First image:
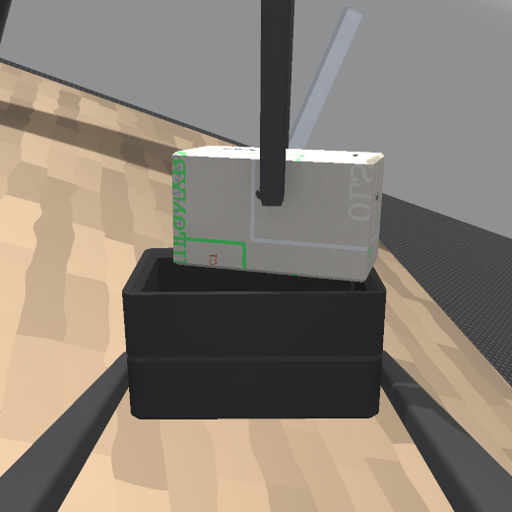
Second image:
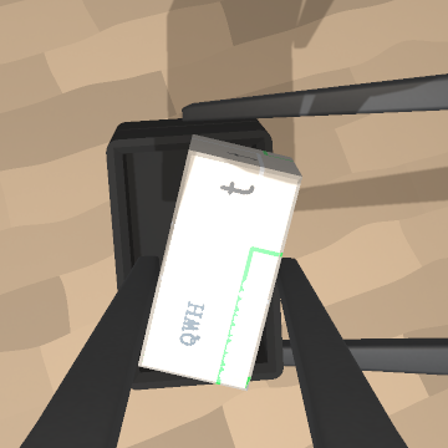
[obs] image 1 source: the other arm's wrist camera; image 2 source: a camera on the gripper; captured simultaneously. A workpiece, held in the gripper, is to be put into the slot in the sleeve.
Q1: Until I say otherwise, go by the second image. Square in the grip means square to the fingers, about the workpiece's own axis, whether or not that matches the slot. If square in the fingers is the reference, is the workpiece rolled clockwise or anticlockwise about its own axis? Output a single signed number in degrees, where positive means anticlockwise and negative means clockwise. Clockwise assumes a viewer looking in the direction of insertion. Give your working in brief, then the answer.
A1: Across its leading end, its midline runs from (173, 230) to (264, 251)
Square in the fingers, that would run from (172, 240) to (265, 241)
So it's rolled about 13° clockwise
So: -13
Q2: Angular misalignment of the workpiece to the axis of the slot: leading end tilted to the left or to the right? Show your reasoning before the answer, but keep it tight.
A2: Leading end at (218, 240)
20 mm back along its center line: (218, 272)
If it were straight, that would be at (225, 275)
The difference has a component of 6.8 px to the left
At about 6.4 px/mm, that's 6.8 / 6.4 = 1.1 mm
Its tail end leans asin(1.1 / 20) = 3° that way, so its leading end points to the right
So: Right
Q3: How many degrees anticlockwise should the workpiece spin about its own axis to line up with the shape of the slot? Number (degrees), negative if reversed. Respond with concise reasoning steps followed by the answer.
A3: Across its leading end, its midline runs from (173, 230) to (264, 251)
Matched to the slot, that would run from (172, 243) to (265, 238)
So it's rolled about 17° clockwise
So: 17
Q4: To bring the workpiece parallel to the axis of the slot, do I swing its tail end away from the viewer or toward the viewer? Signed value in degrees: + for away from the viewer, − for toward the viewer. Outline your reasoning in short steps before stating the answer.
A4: Leading end at (218, 240)
20 mm back along its center line: (218, 272)
If it were straight, that would be at (225, 275)
The difference has a component of 3.4 px toward the viewer
At about 6.15 px/mm, that's 3.4 / 6.15 = 0.6 mm
Its tail end leans asin(0.6 / 20) = 2° that way, so its leading end points away from the viewer
So: 2
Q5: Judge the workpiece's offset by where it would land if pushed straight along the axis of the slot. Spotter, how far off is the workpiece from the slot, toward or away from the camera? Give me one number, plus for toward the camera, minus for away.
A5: +4.3 mm
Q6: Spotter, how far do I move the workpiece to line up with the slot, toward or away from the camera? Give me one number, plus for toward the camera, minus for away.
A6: -4.3 mm
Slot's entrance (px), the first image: (254, 268)
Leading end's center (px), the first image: (278, 262)
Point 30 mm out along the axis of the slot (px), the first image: (253, 113)
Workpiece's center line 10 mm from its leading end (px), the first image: (279, 210)
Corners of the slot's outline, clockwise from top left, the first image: (156, 251), (351, 250), (370, 288), (138, 289)
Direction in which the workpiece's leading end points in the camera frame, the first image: [-0.02, 0.96, 0.26]
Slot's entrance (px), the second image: (197, 263)
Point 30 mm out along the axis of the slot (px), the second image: (203, 322)
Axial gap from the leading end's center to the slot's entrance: 2.5 mm
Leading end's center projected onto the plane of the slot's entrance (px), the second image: (218, 237)
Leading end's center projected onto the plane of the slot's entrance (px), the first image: (278, 274)
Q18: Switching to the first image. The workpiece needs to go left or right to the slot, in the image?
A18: Left
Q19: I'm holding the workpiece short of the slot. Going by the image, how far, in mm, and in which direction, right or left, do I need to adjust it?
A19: 4.7 mm, left
